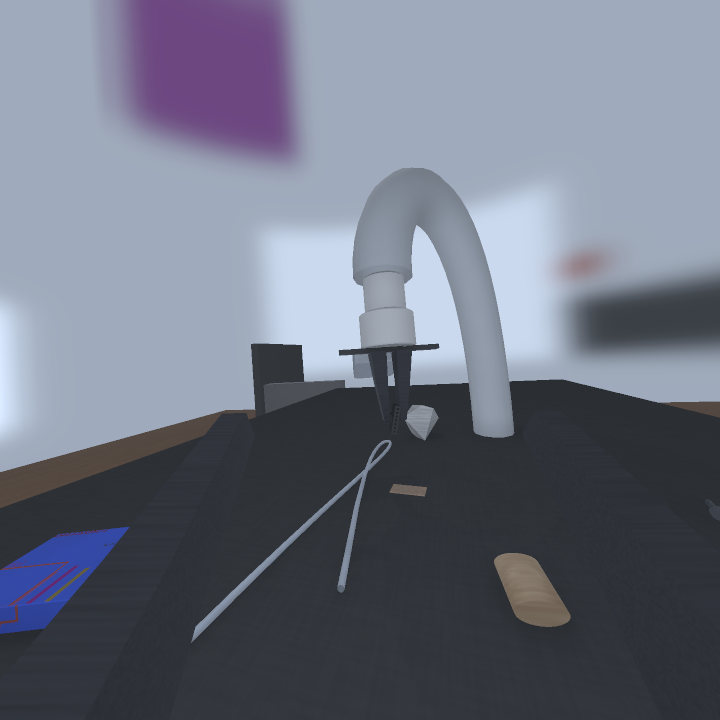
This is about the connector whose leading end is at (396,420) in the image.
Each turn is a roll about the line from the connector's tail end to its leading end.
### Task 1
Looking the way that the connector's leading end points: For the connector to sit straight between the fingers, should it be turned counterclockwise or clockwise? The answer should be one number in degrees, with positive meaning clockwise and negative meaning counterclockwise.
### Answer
14
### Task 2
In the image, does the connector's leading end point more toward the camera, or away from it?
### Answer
toward
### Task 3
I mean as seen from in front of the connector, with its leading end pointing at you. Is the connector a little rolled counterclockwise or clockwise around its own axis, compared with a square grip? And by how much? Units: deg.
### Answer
clockwise, 14 degrees
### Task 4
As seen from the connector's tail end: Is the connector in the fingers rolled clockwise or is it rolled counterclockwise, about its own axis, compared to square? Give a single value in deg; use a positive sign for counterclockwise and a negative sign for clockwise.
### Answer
14
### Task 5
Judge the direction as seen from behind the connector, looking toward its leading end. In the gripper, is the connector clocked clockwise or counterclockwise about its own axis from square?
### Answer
counterclockwise
